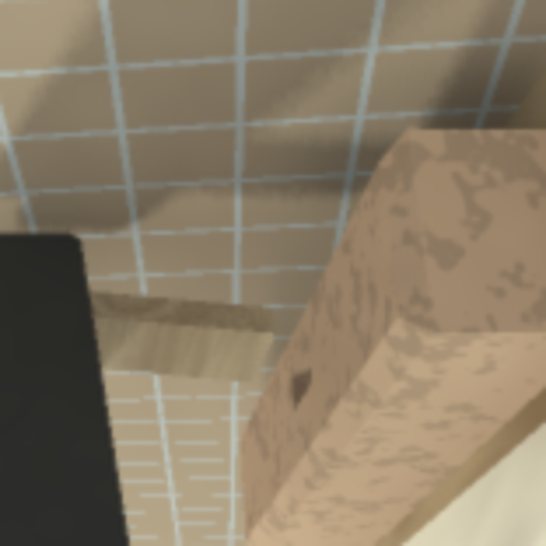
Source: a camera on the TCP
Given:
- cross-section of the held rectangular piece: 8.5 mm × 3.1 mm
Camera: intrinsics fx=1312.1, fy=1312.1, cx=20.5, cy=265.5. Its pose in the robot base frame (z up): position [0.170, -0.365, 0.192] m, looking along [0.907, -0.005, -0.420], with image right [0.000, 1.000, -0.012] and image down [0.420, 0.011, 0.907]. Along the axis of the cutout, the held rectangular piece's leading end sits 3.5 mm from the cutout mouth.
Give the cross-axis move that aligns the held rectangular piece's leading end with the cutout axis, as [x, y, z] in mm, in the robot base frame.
[-0.3, 0.0, 3.7]

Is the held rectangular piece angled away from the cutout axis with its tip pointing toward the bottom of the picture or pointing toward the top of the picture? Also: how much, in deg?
down, 4.4°

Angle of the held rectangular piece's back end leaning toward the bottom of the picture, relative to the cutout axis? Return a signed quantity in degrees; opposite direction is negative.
-4.4

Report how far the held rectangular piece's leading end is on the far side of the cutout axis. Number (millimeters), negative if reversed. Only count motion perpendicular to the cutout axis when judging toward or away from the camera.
+2

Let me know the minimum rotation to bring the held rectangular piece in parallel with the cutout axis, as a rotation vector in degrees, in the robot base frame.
[-2, 0, 6]

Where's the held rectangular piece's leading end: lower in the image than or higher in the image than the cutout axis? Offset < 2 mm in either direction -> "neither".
higher

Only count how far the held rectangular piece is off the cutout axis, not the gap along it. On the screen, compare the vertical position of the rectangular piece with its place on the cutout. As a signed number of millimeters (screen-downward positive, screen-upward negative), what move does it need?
+3 mm

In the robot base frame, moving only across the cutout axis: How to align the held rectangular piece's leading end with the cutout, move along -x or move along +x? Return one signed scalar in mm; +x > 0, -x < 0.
0

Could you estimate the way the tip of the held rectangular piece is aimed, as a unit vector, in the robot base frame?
[0.10, 0.99, 0.04]

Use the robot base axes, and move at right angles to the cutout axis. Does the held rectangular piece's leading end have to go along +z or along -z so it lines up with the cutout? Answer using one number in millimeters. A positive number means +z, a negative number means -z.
+4

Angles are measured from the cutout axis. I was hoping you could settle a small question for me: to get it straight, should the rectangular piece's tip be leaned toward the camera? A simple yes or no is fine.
Yes

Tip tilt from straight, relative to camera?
4.8° away from the camera.

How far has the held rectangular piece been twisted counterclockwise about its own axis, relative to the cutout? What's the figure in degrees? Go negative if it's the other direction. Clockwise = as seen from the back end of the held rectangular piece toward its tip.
+14.7
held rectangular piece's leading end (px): (263, 345)
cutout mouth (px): (301, 380)
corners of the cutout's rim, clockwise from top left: (308, 346), (311, 381), (294, 411), (291, 378)
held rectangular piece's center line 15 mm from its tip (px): (115, 332)
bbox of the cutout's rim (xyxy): [291, 346, 311, 411]
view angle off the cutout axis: 78.2°
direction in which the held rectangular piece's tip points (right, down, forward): [0.99, 0.09, 0.07]
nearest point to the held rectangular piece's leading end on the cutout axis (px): (266, 379)
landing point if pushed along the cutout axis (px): (297, 346)
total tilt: 6.5°
